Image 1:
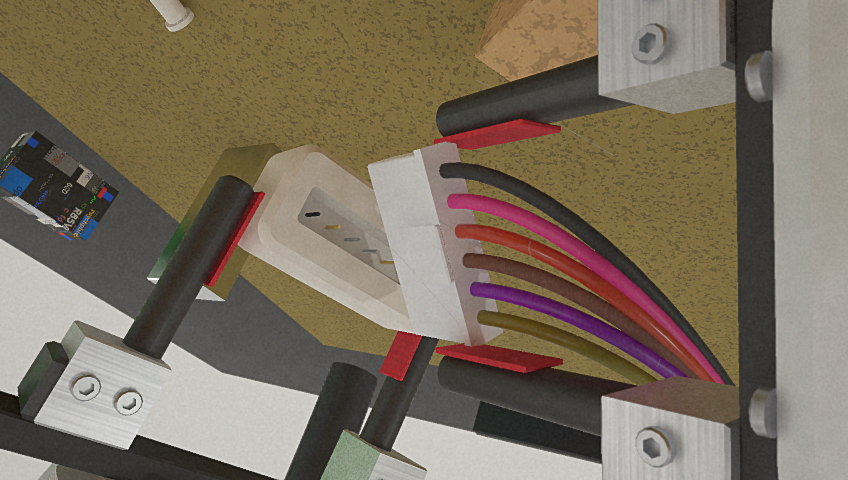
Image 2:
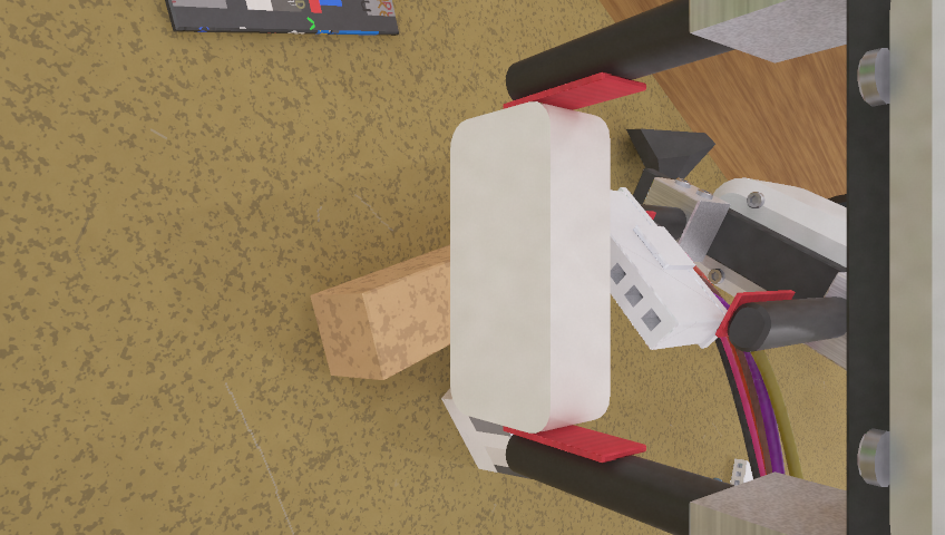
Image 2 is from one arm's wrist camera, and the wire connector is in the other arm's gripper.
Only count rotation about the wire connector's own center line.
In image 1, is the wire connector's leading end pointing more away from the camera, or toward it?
away

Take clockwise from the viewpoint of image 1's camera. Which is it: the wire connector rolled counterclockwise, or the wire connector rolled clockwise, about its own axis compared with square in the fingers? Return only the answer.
counterclockwise
